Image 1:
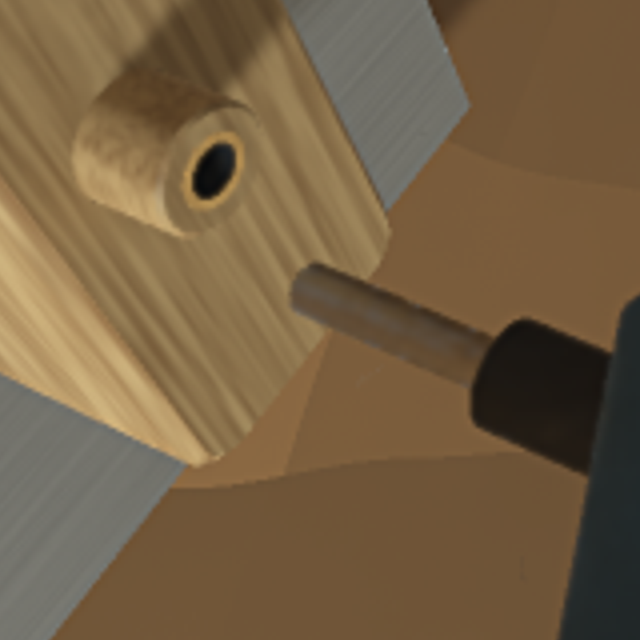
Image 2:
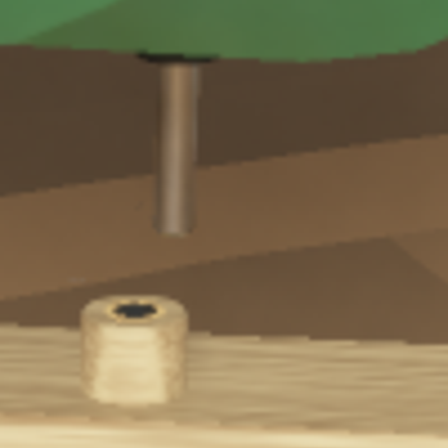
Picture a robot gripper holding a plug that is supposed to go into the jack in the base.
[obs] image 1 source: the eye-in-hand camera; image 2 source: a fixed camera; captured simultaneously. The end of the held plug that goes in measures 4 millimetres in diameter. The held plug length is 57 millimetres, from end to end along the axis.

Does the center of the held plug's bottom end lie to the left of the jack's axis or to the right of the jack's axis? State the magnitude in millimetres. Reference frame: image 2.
3.6 mm right
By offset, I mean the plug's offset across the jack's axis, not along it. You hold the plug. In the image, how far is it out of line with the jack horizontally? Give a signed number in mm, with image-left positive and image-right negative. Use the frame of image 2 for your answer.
-3.6 mm
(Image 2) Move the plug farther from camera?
Yes
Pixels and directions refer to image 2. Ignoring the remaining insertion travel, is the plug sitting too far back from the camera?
No.
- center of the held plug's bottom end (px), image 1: [302, 285]
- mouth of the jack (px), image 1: [214, 170]
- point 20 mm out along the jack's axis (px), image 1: [434, 263]
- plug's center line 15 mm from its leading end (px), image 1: [471, 358]
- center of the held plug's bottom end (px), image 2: [173, 232]
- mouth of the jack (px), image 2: [134, 310]
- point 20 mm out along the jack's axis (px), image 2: [139, 117]
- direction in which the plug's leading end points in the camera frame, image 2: [0.03, 0.89, 0.45]
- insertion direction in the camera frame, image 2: [0.03, 0.89, 0.45]
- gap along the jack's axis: 9.6 mm
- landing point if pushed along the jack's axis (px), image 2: [170, 325]
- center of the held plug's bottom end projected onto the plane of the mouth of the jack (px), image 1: [200, 240]
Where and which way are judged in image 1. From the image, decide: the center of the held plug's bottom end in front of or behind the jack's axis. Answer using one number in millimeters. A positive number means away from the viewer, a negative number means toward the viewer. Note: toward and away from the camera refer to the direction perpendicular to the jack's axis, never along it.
2.2
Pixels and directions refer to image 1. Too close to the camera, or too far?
Too far.
